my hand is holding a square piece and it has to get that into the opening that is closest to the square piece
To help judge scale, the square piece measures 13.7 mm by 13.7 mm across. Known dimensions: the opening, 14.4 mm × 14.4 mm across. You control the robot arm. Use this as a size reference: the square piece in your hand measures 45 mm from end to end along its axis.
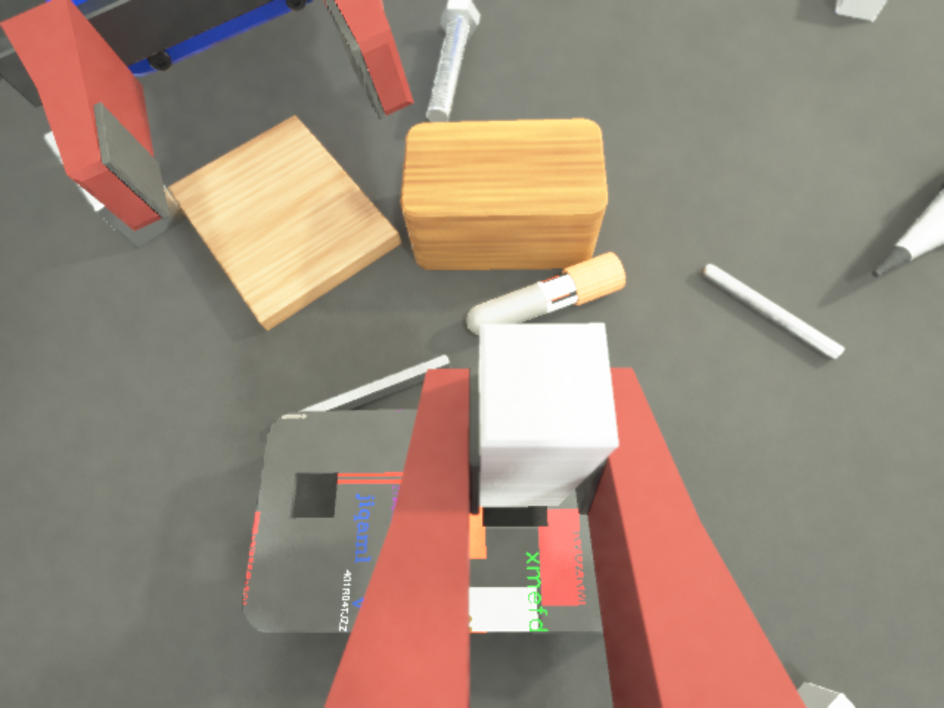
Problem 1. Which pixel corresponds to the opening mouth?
(514, 492)

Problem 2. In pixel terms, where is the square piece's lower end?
(516, 467)

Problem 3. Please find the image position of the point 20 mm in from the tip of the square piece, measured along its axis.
(526, 439)

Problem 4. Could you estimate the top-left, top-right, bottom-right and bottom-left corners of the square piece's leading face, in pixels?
(481, 433), (549, 433), (553, 503), (482, 503)

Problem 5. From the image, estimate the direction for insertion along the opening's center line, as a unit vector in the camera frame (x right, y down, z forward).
[0.05, 0.39, 0.92]

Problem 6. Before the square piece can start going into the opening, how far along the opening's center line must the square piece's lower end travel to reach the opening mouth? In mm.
Can't tell exactly when looking along the axis: about 20 to 34 mm. A side view would help.

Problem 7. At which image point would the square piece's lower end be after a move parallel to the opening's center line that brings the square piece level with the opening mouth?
(513, 489)

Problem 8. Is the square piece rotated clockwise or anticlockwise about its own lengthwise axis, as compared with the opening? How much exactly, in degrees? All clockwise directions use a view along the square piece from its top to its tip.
0 degrees

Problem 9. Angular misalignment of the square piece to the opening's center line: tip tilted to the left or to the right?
Left

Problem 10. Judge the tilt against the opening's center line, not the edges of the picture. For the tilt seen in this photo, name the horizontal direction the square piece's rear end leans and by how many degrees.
Right, 2°

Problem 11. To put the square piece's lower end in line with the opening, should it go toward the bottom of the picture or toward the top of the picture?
Down

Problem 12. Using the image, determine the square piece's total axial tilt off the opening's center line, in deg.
3 degrees
